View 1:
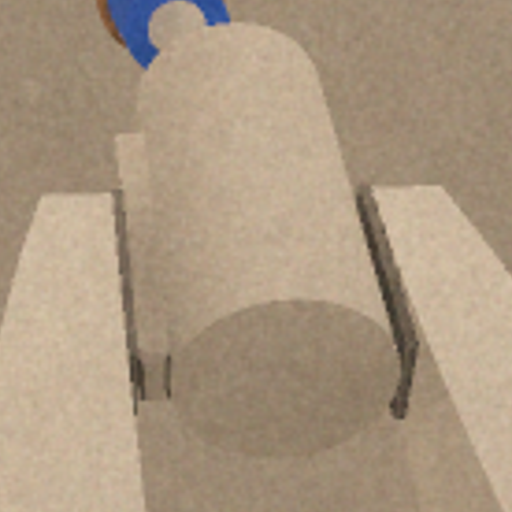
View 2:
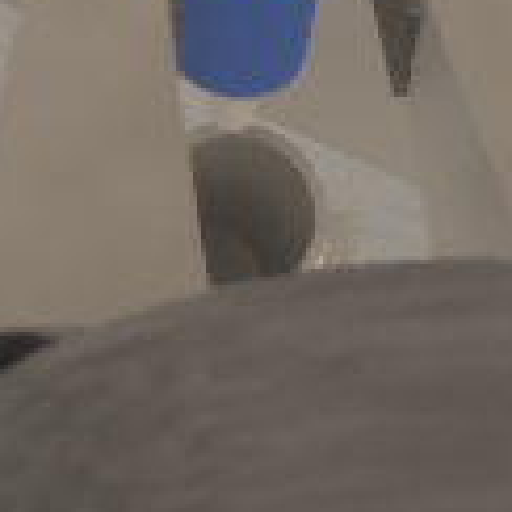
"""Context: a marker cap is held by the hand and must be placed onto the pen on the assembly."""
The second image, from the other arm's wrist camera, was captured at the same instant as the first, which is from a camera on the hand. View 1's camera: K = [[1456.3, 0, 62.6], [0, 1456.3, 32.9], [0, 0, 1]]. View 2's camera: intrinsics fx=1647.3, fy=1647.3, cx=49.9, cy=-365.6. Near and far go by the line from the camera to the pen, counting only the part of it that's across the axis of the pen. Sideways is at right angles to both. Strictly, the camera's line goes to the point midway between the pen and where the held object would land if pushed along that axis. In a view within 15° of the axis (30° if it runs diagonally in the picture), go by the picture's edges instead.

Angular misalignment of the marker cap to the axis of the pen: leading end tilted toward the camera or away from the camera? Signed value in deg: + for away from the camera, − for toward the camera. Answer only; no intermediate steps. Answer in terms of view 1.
-16.4
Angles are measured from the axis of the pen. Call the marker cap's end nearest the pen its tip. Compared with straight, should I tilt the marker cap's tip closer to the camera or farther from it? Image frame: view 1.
Farther from the camera.
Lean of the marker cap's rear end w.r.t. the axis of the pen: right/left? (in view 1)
Left
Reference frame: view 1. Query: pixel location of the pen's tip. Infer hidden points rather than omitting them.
[189, 52]
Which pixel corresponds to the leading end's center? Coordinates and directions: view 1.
[227, 96]
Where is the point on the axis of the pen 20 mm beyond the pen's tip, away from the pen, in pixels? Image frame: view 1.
[220, 116]
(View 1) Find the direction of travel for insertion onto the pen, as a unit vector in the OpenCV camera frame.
[-0.05, -0.27, 0.96]
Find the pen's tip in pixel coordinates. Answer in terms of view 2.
[230, 112]
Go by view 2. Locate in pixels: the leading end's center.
[238, 211]
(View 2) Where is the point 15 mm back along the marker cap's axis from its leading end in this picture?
[217, 253]
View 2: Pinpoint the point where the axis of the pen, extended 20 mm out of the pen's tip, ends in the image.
[218, 248]
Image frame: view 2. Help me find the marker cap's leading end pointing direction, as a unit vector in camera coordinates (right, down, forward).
[0.05, -0.57, -0.82]
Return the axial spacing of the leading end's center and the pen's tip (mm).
14
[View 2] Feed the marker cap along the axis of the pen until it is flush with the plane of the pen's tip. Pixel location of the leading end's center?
[248, 111]
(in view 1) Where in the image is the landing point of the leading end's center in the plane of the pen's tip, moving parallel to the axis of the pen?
[204, 52]
